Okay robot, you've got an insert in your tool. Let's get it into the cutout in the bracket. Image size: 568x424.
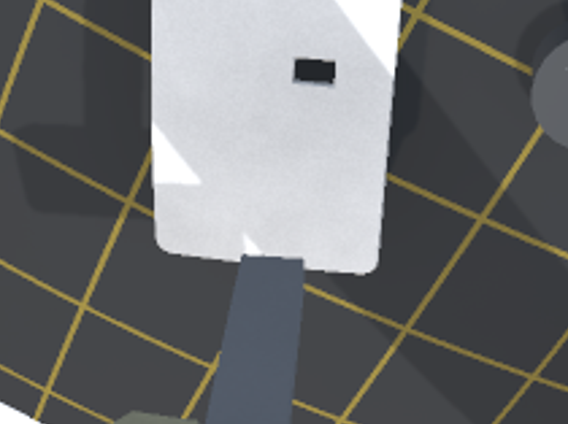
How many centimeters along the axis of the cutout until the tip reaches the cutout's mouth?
8.0 cm
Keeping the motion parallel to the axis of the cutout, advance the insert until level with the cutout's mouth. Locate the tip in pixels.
[322, 62]
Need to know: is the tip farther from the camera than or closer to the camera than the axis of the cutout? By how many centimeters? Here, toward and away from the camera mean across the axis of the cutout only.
closer, 0.3 cm
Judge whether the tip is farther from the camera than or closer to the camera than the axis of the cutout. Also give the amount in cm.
closer, 0.3 cm
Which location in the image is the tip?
[273, 272]
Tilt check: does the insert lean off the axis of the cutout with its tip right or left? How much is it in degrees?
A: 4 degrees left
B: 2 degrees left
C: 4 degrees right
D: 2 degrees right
B
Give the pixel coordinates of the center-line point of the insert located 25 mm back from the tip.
[253, 396]
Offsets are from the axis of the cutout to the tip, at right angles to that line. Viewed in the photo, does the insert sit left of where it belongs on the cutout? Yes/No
No
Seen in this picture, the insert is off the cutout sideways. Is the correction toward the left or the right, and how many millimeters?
Toward the left, 1 mm
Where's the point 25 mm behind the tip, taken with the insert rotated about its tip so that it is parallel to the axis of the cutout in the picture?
[246, 393]
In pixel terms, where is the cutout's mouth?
[314, 72]
